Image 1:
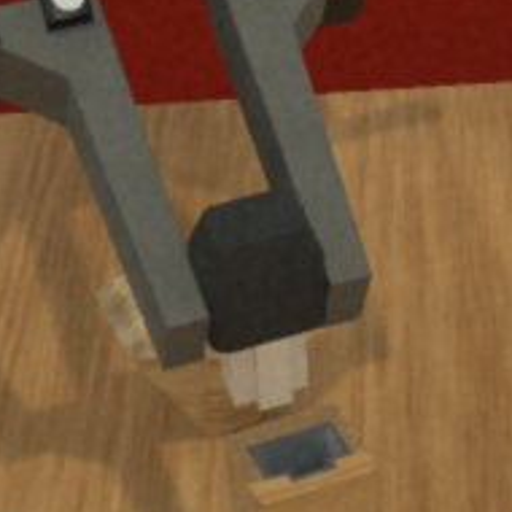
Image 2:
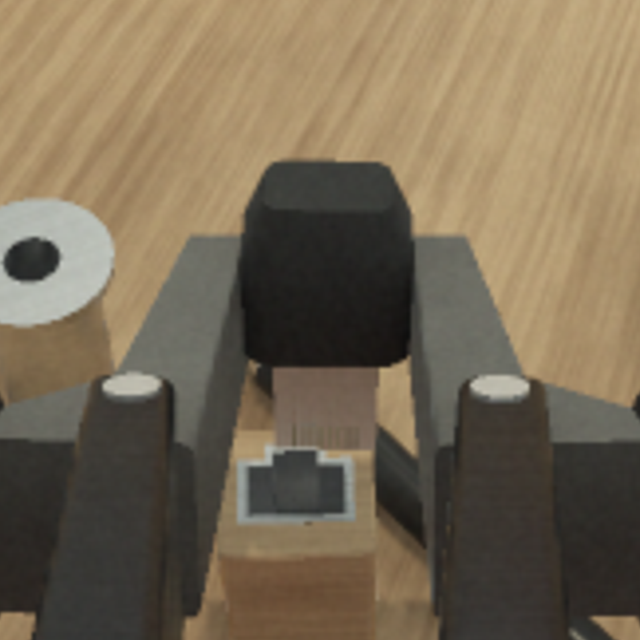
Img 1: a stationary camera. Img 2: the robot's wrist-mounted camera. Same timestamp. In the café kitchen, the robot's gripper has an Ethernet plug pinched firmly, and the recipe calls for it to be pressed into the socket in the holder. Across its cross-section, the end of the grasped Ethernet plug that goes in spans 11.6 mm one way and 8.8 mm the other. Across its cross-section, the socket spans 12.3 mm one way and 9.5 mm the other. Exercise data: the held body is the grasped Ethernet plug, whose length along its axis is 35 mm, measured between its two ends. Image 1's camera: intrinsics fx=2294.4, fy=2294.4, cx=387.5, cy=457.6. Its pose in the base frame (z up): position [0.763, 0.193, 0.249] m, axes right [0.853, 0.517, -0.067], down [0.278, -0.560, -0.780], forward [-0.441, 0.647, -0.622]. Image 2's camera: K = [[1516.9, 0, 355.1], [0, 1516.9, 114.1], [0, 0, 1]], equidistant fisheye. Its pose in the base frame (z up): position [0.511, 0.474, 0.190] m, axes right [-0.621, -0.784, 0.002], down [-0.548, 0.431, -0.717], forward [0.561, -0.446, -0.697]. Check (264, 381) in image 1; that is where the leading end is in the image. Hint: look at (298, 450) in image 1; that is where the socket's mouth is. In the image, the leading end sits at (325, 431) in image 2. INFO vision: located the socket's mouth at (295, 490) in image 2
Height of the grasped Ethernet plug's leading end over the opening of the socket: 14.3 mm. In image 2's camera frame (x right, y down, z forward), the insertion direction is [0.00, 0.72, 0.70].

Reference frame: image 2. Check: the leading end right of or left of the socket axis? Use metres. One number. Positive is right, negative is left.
0.004
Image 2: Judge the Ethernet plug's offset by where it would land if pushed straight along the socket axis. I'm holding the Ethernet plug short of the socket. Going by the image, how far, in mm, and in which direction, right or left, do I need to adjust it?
4 mm, left
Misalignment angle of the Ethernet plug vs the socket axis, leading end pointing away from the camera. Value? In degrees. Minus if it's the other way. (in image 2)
-13
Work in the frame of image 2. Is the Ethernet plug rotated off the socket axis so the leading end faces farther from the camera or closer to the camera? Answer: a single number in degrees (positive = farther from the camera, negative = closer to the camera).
-13
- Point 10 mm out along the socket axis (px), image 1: (292, 399)
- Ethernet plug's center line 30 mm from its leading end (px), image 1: (254, 242)
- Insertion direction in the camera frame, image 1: [0.07, 0.78, 0.62]
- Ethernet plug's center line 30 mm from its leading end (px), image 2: (327, 222)
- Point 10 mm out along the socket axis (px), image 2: (293, 446)
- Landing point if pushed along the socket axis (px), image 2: (327, 494)
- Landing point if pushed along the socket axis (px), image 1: (273, 455)
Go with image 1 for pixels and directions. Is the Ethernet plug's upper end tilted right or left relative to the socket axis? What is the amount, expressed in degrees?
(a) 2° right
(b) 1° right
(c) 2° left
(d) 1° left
a
